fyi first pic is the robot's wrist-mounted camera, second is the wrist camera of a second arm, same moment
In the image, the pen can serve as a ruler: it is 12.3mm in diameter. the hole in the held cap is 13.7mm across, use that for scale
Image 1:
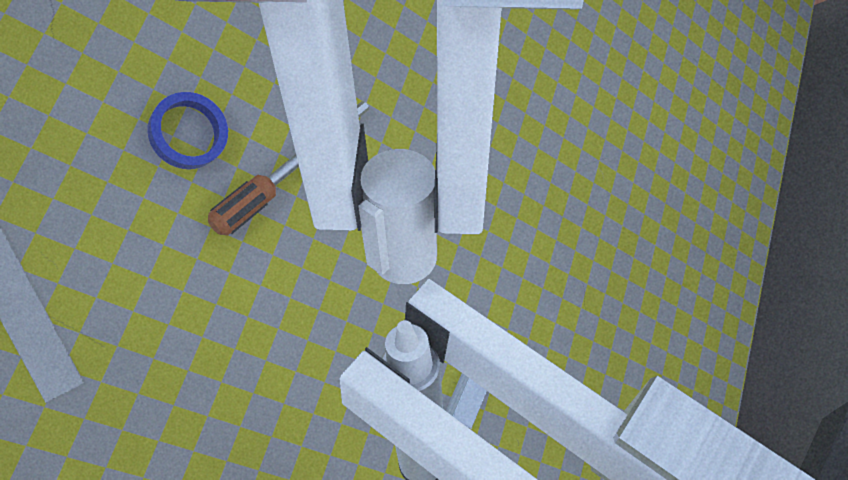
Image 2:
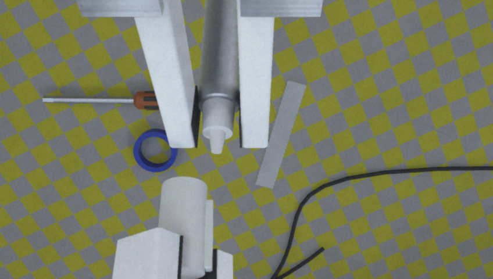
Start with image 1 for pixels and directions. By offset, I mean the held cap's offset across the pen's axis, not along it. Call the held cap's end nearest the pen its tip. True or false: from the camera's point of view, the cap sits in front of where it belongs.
False
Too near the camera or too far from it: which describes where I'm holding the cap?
Too far from it.
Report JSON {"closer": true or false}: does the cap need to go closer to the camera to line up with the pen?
{"closer": true}
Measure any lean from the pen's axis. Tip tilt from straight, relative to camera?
4° away from the camera.
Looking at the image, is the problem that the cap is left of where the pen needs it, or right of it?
It's right of it.
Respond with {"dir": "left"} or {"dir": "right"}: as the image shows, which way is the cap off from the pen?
{"dir": "right"}
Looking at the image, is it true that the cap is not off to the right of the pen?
No
